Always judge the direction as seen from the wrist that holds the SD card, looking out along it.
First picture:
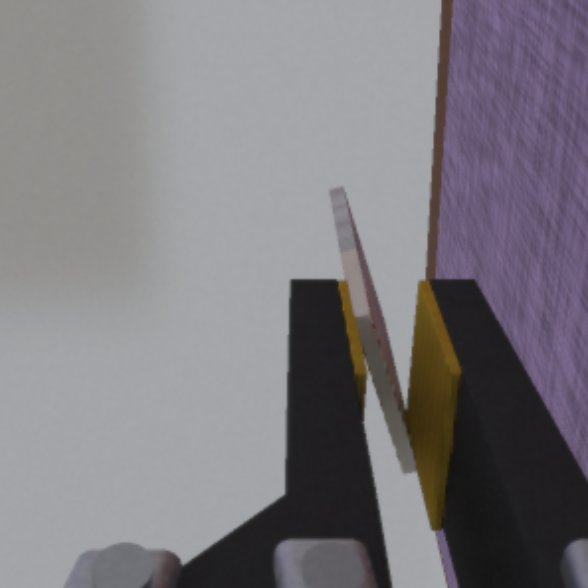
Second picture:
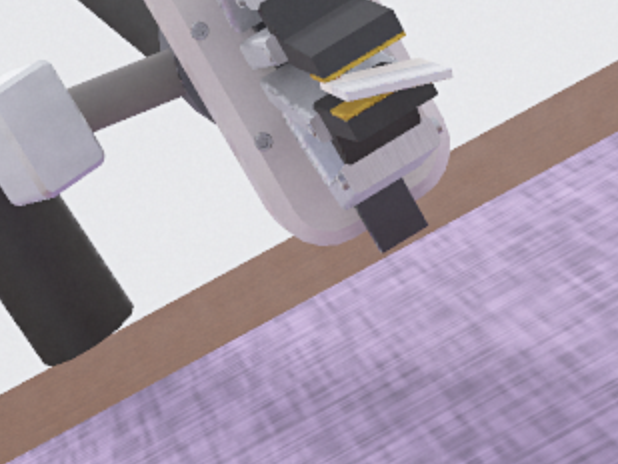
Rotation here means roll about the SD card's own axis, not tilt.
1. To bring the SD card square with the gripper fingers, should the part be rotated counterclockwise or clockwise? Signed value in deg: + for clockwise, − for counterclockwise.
+18
